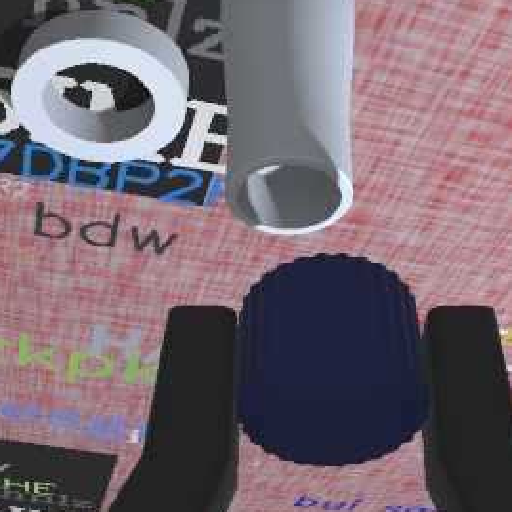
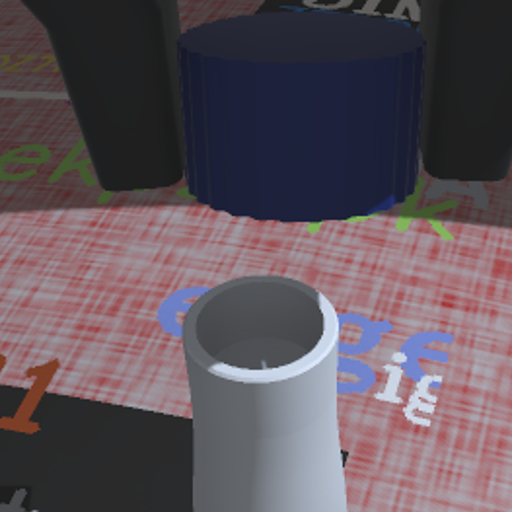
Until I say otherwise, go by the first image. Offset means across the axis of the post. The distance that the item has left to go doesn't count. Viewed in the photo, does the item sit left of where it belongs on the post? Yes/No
No
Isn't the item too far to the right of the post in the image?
Yes
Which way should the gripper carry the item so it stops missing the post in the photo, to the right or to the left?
It should carry it to the left.
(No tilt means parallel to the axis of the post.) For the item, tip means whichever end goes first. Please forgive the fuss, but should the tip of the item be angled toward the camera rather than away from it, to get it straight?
Yes
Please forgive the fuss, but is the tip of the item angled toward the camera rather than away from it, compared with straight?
No
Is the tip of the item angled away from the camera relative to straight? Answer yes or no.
yes
